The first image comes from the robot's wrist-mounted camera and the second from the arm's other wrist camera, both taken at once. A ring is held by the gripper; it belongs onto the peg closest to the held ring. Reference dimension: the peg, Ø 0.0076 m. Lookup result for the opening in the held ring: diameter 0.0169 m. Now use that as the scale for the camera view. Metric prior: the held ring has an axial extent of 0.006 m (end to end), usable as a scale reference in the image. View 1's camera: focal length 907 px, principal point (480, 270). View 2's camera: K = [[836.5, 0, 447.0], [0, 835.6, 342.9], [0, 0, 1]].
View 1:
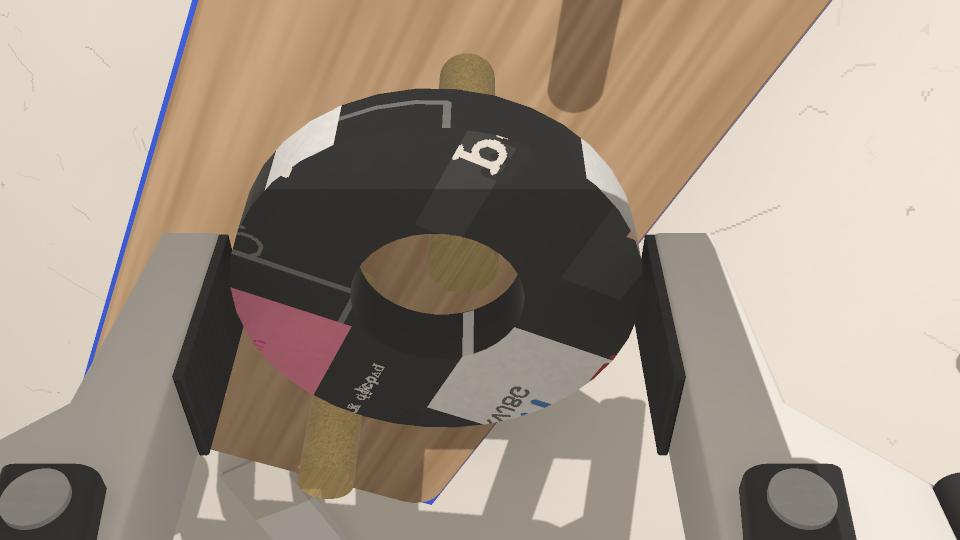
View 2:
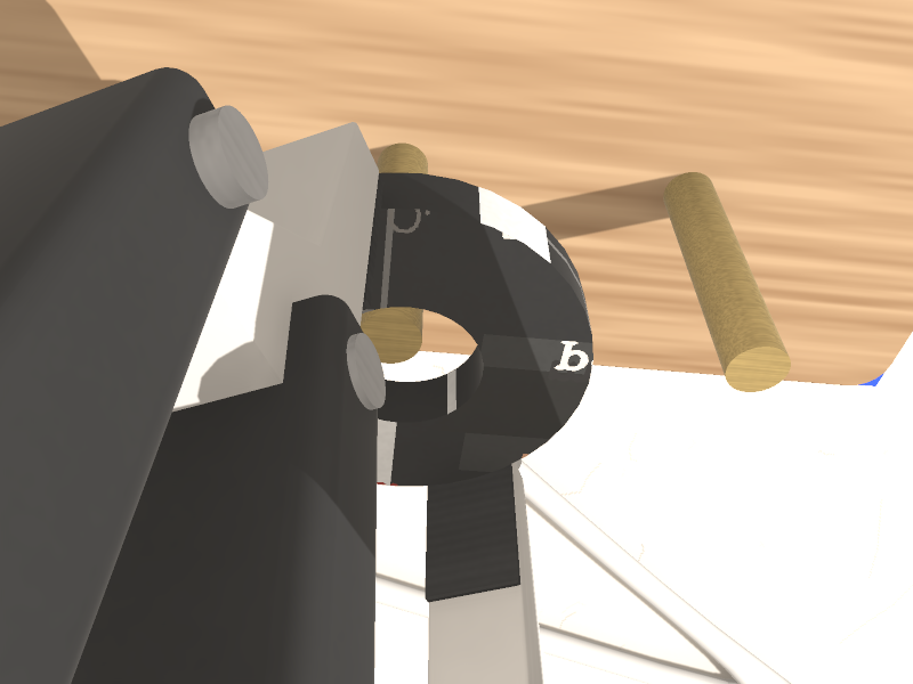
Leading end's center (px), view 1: (439, 256)
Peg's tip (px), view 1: (462, 267)
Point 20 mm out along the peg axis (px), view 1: (459, 416)
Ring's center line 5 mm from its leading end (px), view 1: (438, 289)
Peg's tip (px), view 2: (389, 339)
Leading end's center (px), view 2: (405, 328)
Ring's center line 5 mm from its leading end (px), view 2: (403, 359)
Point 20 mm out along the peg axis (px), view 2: (378, 477)
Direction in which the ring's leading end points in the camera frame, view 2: [0.00, -0.67, 0.74]
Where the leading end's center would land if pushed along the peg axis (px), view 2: (405, 318)
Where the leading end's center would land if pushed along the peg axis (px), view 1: (440, 246)
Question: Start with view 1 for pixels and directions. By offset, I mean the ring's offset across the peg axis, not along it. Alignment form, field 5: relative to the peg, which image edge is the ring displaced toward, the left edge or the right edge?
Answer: Left edge
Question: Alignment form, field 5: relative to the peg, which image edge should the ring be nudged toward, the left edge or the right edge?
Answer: Right edge
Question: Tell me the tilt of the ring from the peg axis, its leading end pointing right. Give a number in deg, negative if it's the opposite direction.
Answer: 0
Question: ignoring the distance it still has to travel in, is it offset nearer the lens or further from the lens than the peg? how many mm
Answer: nearer the lens, 2.8 mm
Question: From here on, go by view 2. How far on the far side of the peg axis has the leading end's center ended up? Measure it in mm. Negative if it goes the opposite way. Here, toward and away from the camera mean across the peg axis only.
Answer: -3.3
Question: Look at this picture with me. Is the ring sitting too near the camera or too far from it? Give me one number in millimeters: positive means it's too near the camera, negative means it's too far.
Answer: +3.3 mm
